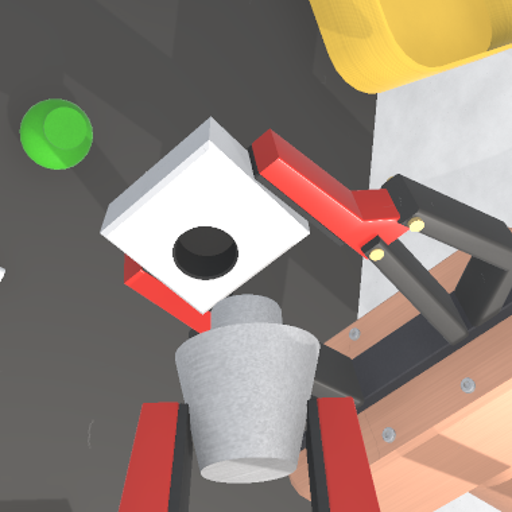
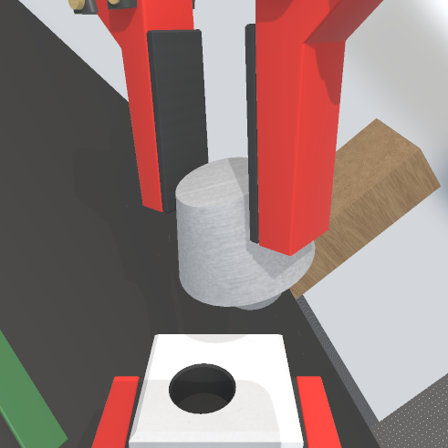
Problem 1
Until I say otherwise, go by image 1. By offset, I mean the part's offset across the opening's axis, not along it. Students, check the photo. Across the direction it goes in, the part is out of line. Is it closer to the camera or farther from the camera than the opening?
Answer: Closer

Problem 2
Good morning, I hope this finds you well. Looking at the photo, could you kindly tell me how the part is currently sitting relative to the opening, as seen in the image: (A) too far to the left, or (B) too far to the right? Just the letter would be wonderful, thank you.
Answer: B

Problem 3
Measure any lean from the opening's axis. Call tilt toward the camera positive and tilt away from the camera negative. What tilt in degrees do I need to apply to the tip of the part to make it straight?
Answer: -23°

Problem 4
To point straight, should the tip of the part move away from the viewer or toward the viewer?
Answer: away
